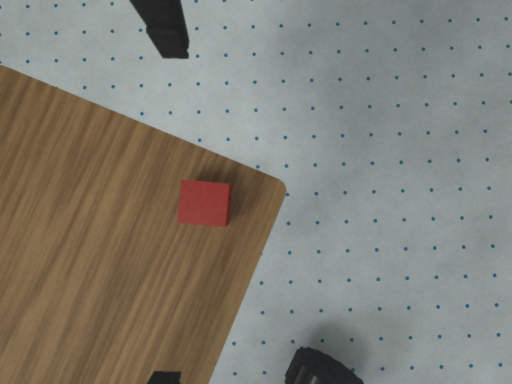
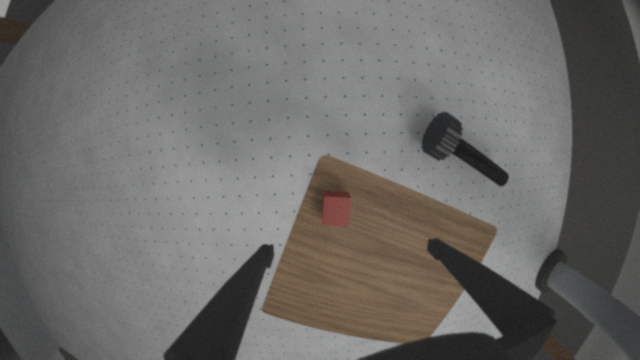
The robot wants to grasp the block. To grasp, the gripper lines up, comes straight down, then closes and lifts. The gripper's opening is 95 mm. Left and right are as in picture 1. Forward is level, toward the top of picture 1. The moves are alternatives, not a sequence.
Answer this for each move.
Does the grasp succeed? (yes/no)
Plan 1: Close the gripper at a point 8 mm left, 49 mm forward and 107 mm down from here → no
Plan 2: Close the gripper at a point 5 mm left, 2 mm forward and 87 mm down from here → no
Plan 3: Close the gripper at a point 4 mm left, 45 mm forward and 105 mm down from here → no
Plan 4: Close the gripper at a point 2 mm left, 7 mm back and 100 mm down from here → yes
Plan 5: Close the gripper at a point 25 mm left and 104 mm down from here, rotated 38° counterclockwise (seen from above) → no
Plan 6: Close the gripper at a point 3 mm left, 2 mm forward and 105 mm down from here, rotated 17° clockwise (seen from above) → yes
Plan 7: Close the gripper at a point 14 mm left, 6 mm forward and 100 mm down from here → yes
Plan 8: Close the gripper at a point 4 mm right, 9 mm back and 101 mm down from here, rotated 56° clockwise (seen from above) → no
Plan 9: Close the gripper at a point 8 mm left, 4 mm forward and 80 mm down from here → no
